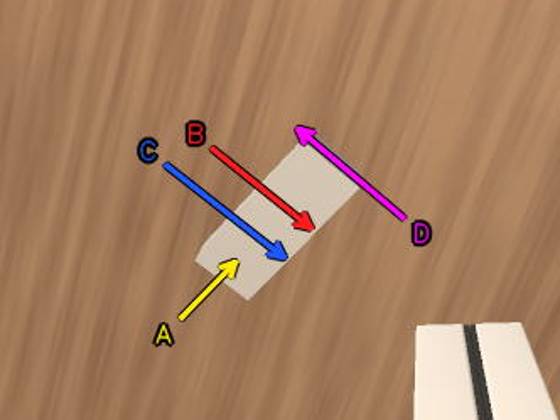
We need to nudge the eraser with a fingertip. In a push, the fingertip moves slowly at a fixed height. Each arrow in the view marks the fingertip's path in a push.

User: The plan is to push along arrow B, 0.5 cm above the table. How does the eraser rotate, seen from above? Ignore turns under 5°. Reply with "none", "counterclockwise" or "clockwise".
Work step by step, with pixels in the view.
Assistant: The push goes from (212, 148) to (310, 227).
In the view, it goes mostly right.
The center of mass is at (279, 216).
The push's line passes above the center of mass.
Pushing right, above the center of mass, turns it clockwise.
Answer: clockwise
